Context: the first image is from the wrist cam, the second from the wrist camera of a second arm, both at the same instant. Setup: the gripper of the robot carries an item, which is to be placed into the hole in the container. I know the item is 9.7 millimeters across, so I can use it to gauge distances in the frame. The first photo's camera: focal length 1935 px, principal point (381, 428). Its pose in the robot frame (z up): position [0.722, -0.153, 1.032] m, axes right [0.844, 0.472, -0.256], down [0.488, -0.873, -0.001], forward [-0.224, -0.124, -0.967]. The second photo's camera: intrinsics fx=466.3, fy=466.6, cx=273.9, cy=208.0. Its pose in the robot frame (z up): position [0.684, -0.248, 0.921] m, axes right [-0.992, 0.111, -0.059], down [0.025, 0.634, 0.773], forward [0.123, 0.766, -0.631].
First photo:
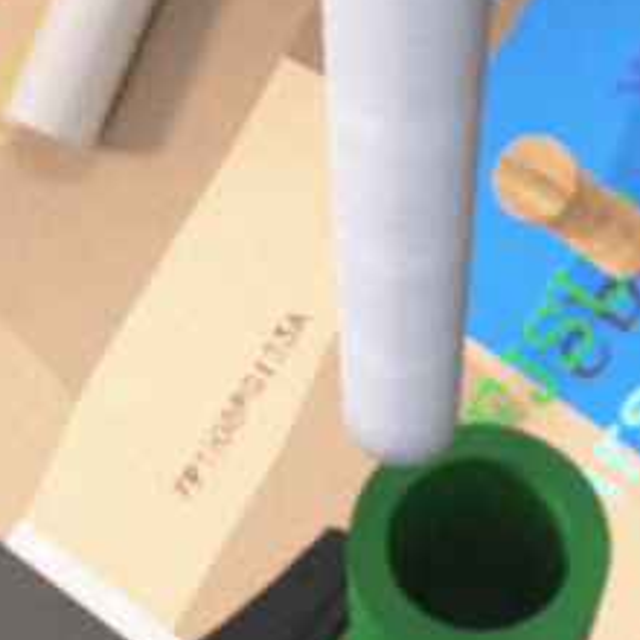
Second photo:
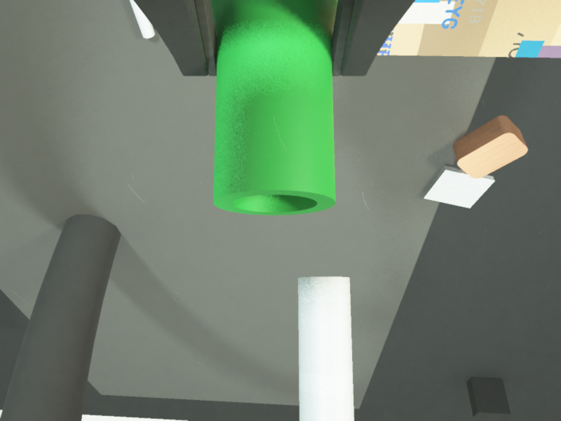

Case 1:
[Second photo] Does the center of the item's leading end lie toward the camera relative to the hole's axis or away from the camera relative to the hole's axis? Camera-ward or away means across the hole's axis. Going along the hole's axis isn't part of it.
Away

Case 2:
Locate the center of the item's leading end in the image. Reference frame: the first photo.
(401, 413)

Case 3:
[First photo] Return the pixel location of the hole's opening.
(479, 543)

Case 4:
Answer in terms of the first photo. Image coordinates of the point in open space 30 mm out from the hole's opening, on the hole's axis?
(496, 399)

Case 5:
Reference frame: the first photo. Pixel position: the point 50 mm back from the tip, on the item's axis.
(406, 63)

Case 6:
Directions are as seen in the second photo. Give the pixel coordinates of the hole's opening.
(274, 204)

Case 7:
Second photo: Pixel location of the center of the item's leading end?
(323, 278)

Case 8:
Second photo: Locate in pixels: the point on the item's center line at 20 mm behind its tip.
(325, 389)

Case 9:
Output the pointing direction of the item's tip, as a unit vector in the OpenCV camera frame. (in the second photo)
[0.00, -0.98, 0.20]

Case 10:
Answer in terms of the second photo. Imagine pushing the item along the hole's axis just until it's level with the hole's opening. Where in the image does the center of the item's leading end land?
(322, 204)

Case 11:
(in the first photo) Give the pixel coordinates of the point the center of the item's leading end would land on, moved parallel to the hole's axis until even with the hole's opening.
(400, 478)
